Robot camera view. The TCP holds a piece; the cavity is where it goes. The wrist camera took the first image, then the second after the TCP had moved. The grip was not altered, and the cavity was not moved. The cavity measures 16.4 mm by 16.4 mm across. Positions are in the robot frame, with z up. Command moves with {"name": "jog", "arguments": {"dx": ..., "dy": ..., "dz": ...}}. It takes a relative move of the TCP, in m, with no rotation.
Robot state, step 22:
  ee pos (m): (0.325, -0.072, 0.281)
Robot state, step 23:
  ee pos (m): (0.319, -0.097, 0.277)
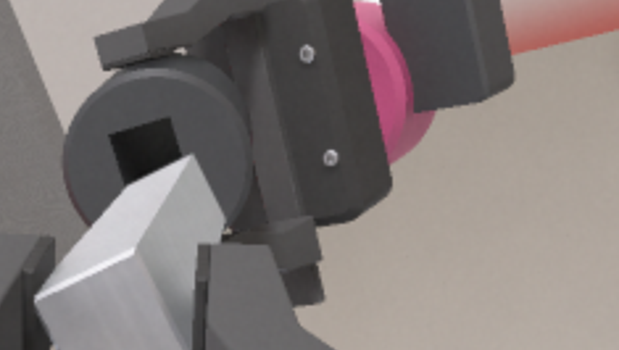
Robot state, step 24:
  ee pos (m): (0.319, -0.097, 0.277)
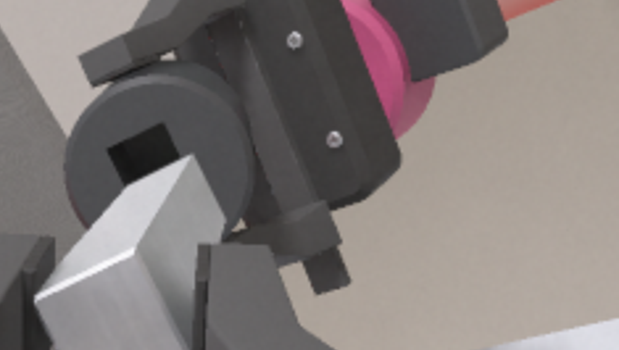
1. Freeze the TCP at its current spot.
{"name": "jog", "arguments": {"dx": 0.000, "dy": 0.000, "dz": 0.000}}
